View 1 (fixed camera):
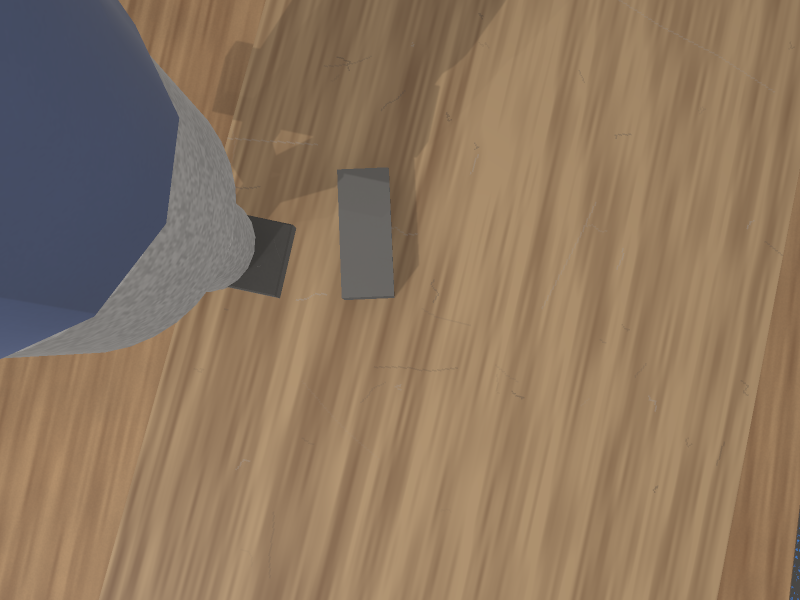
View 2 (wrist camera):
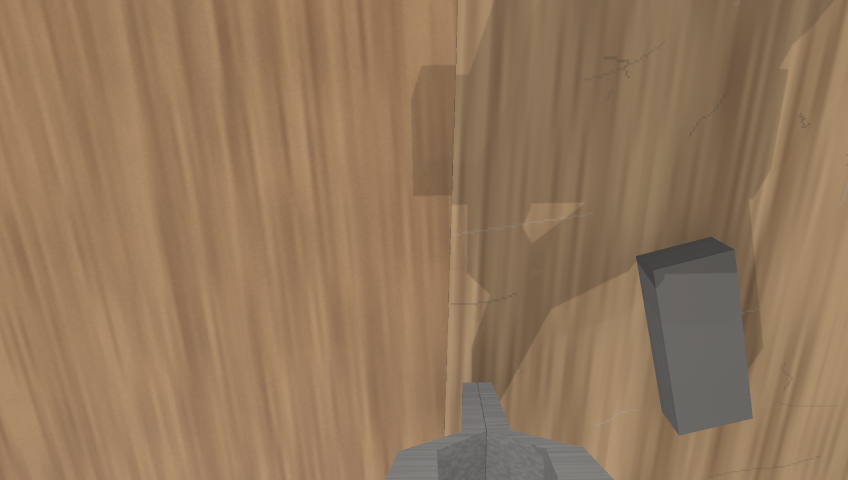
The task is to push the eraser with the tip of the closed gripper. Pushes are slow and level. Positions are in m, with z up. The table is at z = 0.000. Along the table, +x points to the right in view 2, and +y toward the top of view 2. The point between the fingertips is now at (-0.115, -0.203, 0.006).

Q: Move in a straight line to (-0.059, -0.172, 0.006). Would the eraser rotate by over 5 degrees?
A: Yes.

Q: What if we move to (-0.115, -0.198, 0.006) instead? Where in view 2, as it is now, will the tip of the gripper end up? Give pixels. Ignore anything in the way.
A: (476, 393)
